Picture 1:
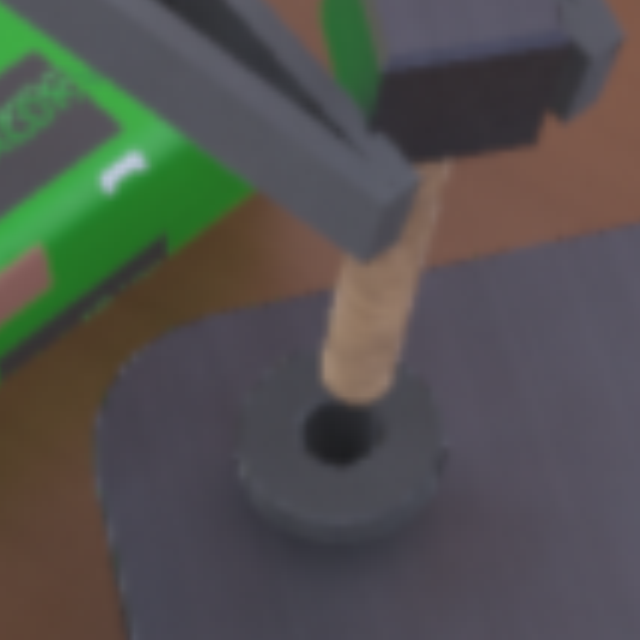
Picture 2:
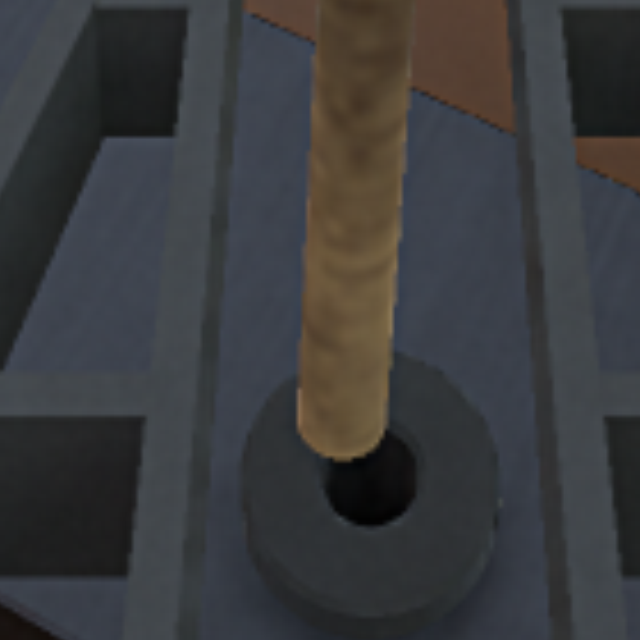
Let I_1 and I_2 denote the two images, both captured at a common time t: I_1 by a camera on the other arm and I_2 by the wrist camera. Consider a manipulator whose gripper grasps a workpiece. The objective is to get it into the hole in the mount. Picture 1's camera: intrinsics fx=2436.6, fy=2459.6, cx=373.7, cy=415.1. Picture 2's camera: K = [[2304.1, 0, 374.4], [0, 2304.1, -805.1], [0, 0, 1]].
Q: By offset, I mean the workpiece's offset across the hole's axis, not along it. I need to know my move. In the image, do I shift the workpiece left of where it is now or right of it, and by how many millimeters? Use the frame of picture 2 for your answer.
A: Right of it, 1.6 mm

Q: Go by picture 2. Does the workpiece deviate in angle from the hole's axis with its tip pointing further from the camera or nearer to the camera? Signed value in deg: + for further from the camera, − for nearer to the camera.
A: -11

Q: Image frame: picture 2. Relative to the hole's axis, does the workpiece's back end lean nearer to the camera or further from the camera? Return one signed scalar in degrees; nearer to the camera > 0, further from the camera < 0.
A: -11

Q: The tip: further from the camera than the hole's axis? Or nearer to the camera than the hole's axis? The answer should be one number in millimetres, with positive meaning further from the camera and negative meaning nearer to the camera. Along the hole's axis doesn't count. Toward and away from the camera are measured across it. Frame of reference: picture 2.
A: -0.1
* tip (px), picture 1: [357, 368]
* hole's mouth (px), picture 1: [340, 429]
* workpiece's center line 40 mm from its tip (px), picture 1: [436, 40]
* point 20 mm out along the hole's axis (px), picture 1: [335, 250]
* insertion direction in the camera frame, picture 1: [0.00, 0.53, 0.85]
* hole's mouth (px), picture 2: [370, 472]
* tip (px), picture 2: [341, 418]
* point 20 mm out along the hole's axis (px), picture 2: [378, 263]
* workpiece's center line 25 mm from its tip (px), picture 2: [363, 49]
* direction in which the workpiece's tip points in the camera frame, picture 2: [-0.05, 0.91, 0.41]
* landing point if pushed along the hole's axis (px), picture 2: [340, 473]
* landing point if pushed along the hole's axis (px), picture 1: [357, 415]

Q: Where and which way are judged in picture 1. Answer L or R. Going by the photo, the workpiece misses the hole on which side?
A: R

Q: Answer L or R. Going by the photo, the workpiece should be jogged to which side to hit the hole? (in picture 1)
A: L
